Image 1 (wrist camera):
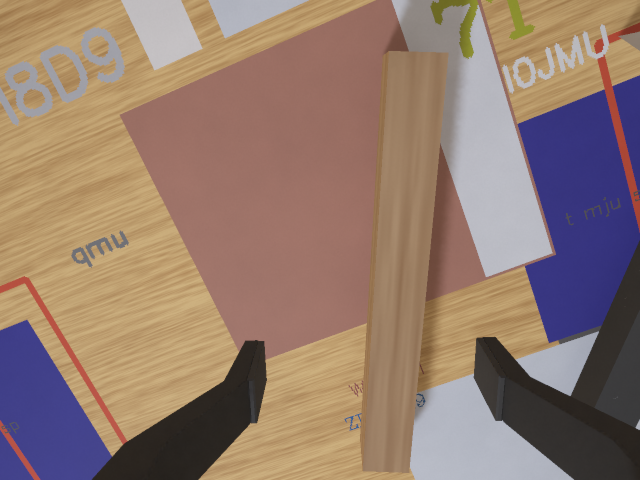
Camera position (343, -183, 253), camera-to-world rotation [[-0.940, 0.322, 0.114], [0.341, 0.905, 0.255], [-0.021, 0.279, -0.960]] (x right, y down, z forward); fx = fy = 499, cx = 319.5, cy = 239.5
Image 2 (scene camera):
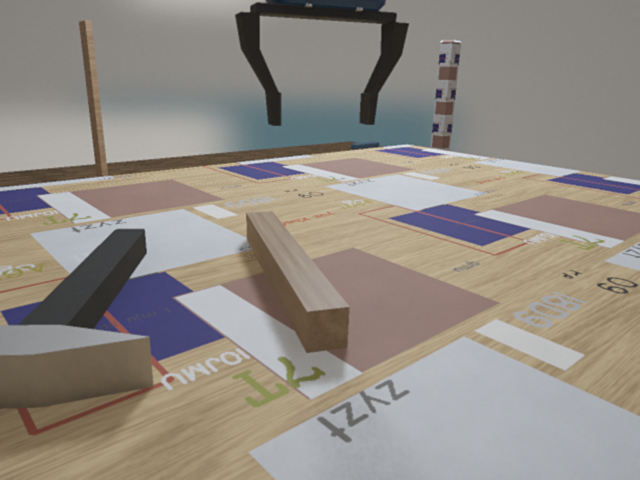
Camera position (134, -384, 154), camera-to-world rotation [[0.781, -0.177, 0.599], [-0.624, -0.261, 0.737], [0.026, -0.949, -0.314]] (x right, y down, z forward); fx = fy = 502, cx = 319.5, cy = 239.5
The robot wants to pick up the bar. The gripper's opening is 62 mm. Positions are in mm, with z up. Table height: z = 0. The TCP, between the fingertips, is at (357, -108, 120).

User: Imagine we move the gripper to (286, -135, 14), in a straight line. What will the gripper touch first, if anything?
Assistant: The bar
